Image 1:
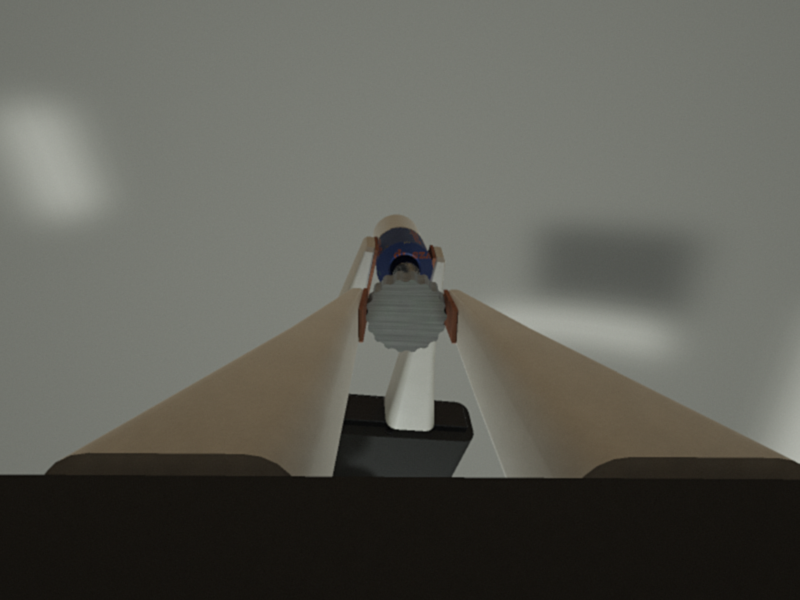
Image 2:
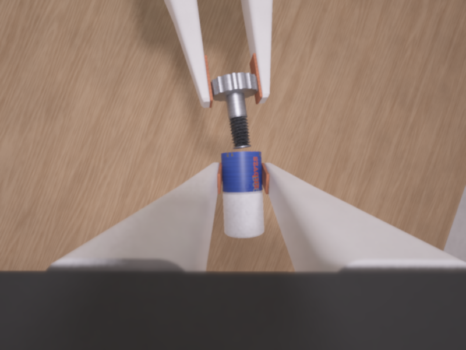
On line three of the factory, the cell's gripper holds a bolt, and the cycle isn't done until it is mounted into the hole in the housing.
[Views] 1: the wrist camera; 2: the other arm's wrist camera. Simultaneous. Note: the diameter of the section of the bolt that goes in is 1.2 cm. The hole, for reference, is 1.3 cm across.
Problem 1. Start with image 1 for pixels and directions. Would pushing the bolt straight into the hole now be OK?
Not yet. Tilt the bolt's back end 6 degrees right, pivoting on its tip. Move the bolt 2 mm to the near side. Then slide it straight in.
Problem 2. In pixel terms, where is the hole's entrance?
[404, 269]
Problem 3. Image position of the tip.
[406, 274]
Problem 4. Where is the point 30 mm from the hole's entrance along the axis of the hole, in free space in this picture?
[412, 296]
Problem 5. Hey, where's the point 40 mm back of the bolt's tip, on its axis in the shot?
[406, 316]
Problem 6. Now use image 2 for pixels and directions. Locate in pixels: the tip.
[242, 147]
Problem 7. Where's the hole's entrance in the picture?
[241, 152]
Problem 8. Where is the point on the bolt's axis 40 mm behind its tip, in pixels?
[232, 82]
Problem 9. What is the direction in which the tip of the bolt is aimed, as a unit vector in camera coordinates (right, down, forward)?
[0.14, 0.99, 0.06]
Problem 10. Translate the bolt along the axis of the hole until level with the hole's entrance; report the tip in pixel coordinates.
[242, 152]
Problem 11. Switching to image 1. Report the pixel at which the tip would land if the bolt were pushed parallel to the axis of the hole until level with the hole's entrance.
[405, 272]
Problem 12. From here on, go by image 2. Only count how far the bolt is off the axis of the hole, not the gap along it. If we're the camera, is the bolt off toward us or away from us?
toward us
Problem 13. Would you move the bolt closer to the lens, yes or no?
No
